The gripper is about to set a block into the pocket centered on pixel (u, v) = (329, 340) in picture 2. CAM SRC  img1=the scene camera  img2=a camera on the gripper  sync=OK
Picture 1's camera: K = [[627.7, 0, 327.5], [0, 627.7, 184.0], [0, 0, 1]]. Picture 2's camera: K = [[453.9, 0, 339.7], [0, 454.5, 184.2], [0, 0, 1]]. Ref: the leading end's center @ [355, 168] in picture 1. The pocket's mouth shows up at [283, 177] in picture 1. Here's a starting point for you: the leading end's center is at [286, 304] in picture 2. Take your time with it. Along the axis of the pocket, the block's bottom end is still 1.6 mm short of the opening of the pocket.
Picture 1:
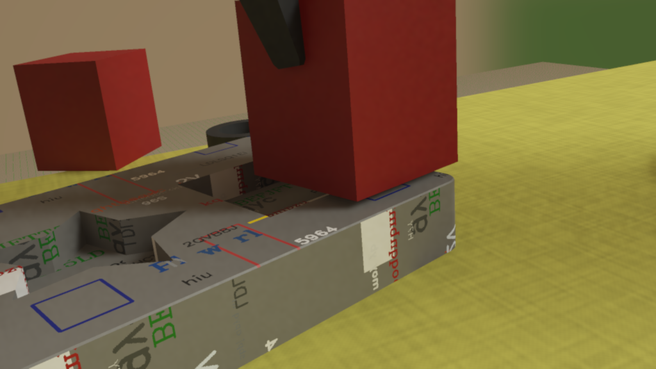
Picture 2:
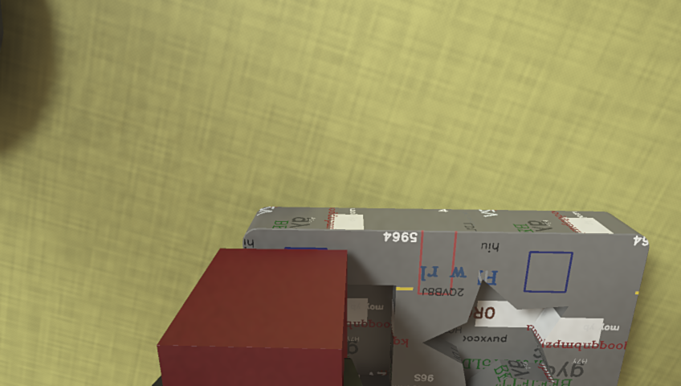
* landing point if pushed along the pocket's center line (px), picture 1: [355, 173]

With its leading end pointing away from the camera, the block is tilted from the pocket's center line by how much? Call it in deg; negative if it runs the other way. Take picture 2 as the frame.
-1

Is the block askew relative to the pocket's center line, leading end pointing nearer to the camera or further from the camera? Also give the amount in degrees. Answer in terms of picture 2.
nearer, 1 degree
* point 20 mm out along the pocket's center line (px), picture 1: [277, 116]

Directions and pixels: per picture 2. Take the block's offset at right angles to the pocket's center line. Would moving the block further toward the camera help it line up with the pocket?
No
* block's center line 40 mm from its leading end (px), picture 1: [347, 40]
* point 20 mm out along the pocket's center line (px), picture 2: [326, 377]
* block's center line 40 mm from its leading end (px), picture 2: [264, 382]
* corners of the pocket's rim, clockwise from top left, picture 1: [177, 184], [293, 148], [392, 170], [270, 217]
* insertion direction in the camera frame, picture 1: [0.08, 0.95, 0.31]
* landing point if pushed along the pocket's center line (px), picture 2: [286, 302]
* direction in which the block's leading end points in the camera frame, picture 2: [0.04, -0.31, 0.95]

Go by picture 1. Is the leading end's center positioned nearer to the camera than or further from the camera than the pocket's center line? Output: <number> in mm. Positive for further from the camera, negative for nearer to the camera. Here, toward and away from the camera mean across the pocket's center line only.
-2.1

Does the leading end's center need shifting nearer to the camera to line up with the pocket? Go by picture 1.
no
